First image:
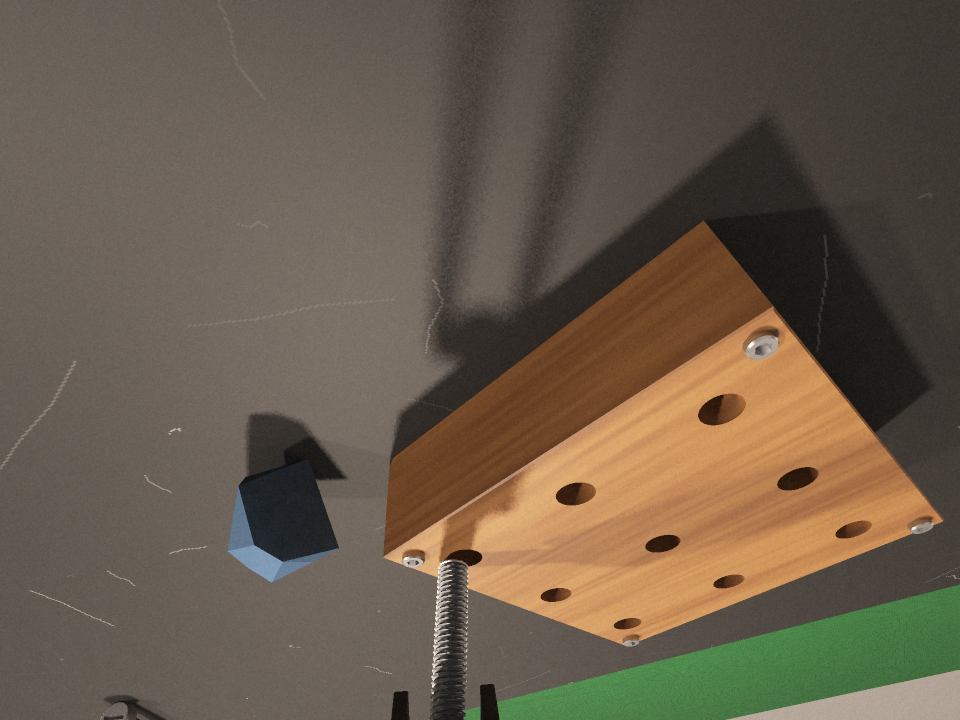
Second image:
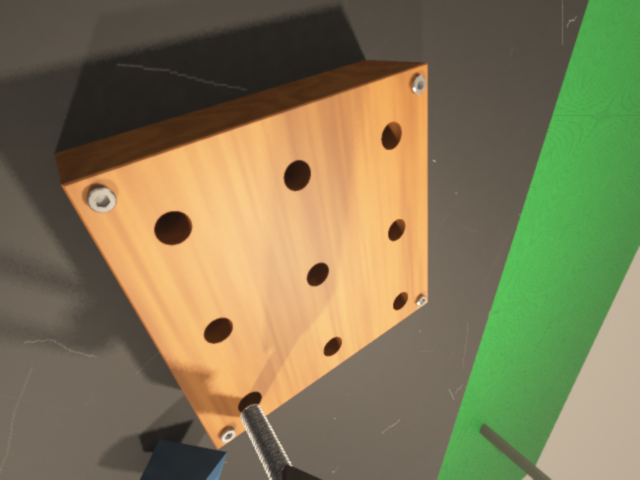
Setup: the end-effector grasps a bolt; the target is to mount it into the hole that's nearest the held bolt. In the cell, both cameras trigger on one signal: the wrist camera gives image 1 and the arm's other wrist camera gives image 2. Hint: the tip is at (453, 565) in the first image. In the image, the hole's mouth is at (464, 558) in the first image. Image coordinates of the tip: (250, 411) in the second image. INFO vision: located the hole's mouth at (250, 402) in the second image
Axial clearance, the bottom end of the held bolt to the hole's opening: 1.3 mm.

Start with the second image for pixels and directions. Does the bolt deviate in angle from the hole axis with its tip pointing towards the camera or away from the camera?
towards

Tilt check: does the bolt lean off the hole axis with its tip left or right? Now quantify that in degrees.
right, 3.2 degrees

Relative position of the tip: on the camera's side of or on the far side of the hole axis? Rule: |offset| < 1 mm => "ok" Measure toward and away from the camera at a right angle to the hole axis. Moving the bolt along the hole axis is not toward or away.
far side

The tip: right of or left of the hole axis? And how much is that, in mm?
left, 1.6 mm

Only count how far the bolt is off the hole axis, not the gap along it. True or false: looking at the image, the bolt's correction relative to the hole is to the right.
True
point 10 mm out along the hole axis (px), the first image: (466, 596)
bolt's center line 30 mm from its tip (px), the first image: (448, 698)
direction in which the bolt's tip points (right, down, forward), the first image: [0.00, -0.66, 0.75]
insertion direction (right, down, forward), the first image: [-0.07, -0.66, 0.74]
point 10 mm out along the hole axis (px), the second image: (262, 422)
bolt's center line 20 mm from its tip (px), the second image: (274, 459)
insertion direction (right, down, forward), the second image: [-0.56, -0.38, 0.73]
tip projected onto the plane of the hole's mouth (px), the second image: (248, 409)
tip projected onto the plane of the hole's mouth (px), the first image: (453, 561)
